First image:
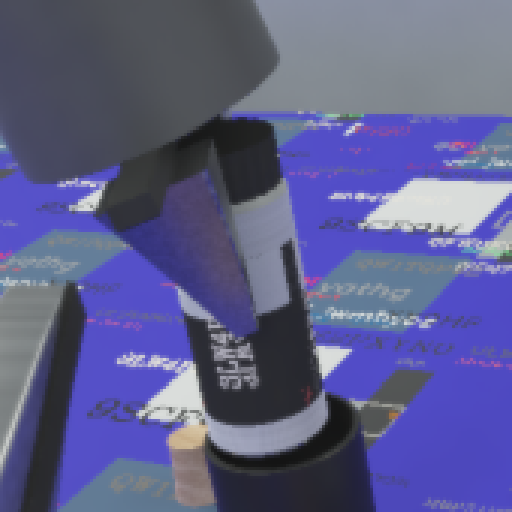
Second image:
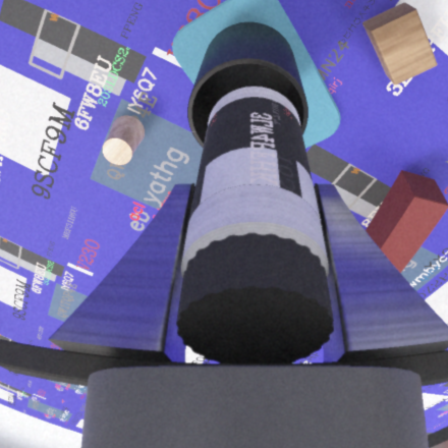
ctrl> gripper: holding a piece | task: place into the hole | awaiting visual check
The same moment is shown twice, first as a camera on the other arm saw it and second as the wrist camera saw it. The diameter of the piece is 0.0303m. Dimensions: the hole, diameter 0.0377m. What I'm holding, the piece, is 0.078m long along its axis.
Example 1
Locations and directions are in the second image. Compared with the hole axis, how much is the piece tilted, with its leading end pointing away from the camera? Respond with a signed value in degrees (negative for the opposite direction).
0
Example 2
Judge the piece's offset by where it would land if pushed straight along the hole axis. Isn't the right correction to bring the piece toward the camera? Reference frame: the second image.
Yes
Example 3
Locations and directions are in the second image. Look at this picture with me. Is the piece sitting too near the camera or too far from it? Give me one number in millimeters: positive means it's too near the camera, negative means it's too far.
-3 mm
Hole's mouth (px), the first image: (281, 428)
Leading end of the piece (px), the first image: (270, 427)
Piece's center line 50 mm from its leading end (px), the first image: (234, 247)
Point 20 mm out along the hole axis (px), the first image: (268, 359)
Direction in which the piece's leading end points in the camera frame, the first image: [0.13, 0.90, 0.41]
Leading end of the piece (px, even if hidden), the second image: (254, 126)
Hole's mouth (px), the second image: (247, 116)
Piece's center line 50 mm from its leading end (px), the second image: (254, 230)
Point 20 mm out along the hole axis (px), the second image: (246, 148)
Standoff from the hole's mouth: 2 mm
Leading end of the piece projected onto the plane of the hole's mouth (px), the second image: (254, 123)
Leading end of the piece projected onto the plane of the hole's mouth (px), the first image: (271, 434)
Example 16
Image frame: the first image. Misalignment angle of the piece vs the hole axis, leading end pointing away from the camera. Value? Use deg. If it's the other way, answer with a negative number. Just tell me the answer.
0
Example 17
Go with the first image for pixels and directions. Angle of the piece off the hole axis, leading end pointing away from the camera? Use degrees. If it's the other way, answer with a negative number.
0
